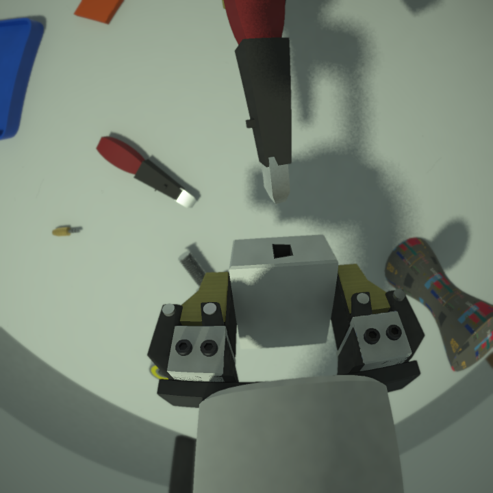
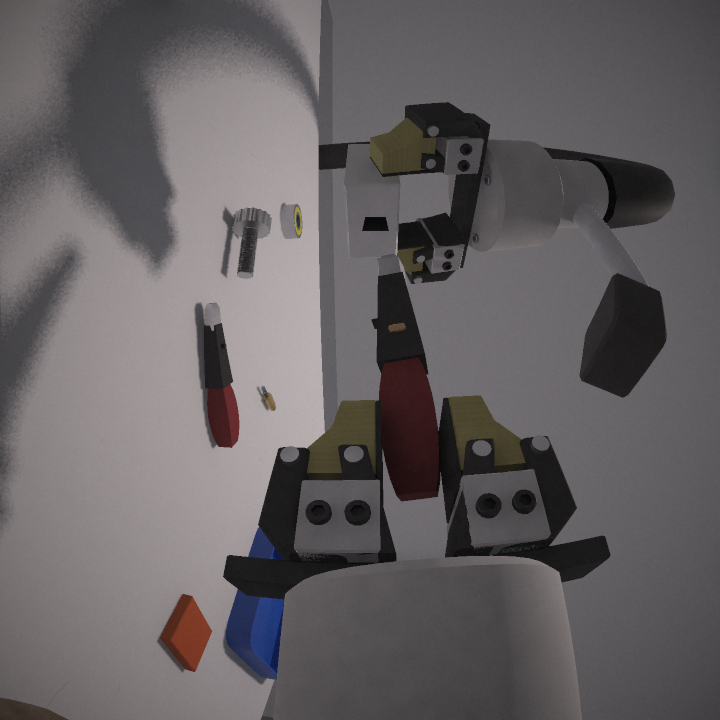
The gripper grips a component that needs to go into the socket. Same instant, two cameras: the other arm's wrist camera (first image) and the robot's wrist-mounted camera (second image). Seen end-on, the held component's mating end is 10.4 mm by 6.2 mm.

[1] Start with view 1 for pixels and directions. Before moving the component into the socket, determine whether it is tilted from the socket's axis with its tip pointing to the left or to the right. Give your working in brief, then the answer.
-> Tip at (278, 199)
50 mm back along its center line: (260, 46)
If it were straight, that would be at (268, 48)
The difference has a component of 7.5 px to the left
At about 3.37 px/mm, that's 7.5 / 3.37 = 2.2 mm
Its back end leans asin(2.2 / 50) = 3° that way, so its tip points to the right
Answer: Right
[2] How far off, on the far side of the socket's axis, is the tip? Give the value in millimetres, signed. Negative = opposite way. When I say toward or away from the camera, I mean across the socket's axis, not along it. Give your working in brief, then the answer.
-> View 1: tip at (278, 199), socket at (282, 250)
View 2: tip at (388, 258), socket at (375, 223)
Let g be the gap along the axis, d the offset away from view 1's camera, and s the offset to the right in view 1
s ≈ -1.1 mm
In view 1 it looks 16.9 mm out along the axis: 0.87 g + 0.49 d = 16.9
In view 2 it looks 4.9 mm across the axis (right is positive): -0.99 d + 0.11 s = 4.9
Solving: g = 22.3 mm, d = -5.1 mm
Answer: -5.1
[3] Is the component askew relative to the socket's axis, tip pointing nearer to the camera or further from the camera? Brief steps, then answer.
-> If it were straight, the component would be seen about 72° from end-on
It's seen about 68° from end-on
Its back end leans 72 - 68 = 4° nearer to the camera, so its tip points further from the camera
Answer: Further
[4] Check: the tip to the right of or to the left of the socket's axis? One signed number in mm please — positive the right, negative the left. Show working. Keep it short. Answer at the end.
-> Tip at (278, 199), socket at (282, 250)
Gap along the axis ≈ 22.2 mm
Pushed straight in, it lands at (279, 257)
Its miss has a component of 2.8 px to the left
Scale that way ≈ 2.62 px/mm
Offset = 2.8 / 2.62 = 1.1 mm
Answer: -1.1
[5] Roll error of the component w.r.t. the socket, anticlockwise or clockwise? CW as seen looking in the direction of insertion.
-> Anticlockwise
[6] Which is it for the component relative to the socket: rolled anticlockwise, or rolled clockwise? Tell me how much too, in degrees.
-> Anticlockwise, 12 deg
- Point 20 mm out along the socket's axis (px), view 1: (281, 201)
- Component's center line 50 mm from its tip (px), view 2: (403, 365)
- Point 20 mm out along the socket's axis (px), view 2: (376, 251)
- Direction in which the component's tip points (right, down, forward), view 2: [-0.05, -0.84, 0.54]
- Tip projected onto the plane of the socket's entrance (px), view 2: (386, 226)
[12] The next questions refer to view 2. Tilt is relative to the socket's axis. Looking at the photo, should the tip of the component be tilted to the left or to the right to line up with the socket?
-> To the right.
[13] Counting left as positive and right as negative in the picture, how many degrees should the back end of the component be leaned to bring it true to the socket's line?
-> 3°
